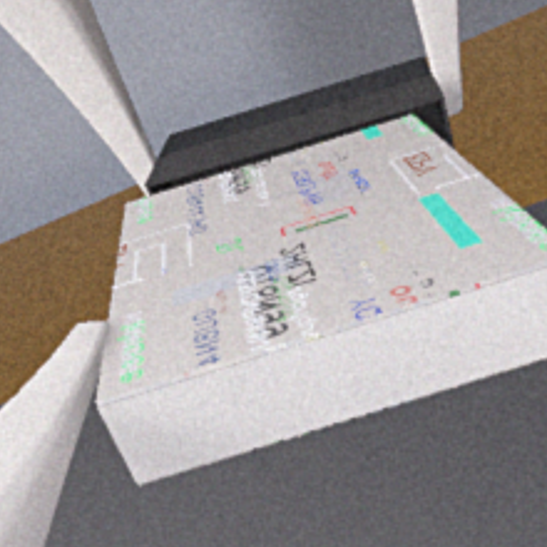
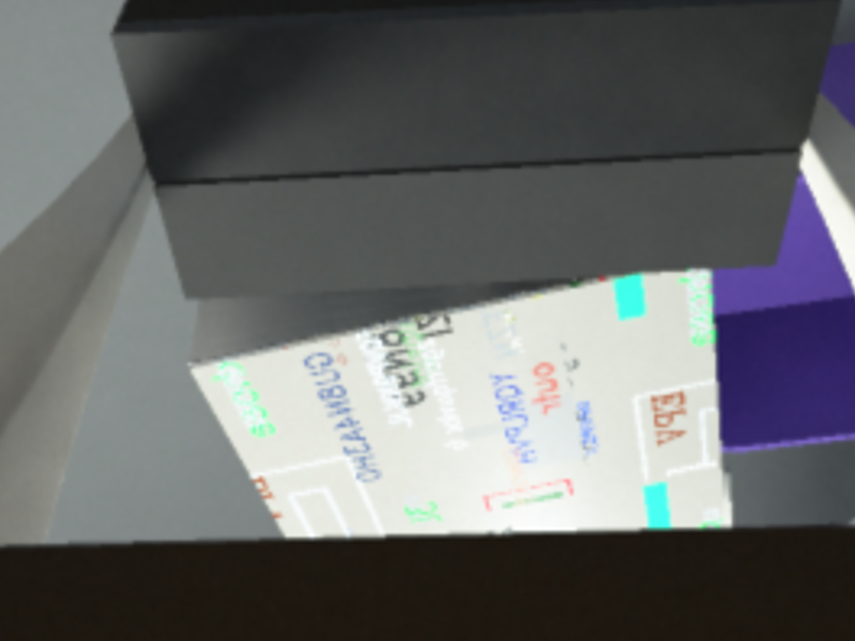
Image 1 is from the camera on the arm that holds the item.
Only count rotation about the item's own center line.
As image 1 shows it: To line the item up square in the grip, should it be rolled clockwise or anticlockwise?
Clockwise
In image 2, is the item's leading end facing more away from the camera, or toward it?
Toward
